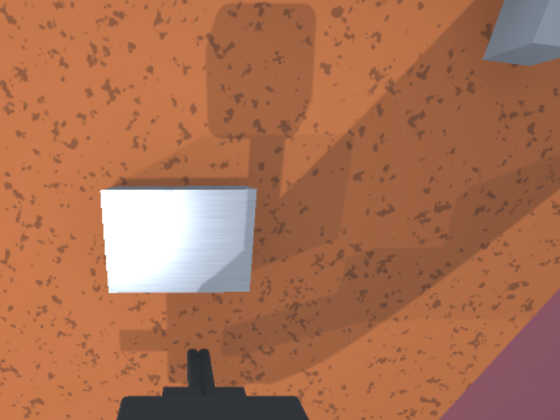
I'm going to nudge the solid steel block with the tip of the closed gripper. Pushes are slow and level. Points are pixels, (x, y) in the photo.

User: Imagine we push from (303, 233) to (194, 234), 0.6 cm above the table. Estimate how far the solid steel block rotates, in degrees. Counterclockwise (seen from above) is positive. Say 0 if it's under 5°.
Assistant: 0
